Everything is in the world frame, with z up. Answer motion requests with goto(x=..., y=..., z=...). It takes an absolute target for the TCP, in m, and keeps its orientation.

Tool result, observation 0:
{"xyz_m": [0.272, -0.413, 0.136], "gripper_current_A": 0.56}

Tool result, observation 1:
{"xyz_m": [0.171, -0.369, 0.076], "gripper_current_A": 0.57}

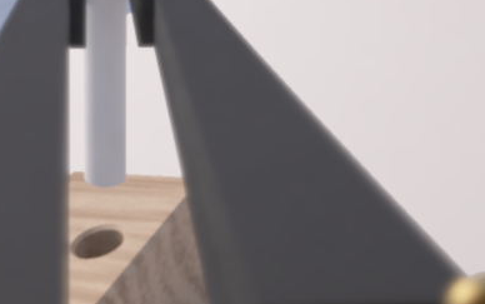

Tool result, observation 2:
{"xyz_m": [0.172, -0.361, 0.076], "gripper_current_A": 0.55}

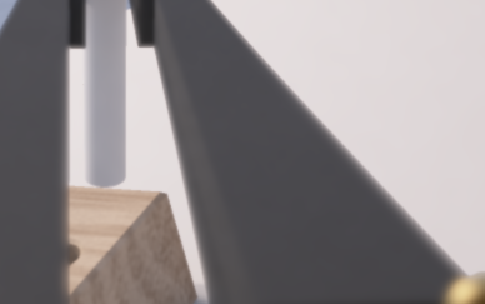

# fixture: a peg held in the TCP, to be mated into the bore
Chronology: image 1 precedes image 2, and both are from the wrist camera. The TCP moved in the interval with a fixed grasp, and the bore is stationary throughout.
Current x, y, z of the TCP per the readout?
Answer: [0.172, -0.361, 0.076]
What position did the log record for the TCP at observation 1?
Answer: [0.171, -0.369, 0.076]
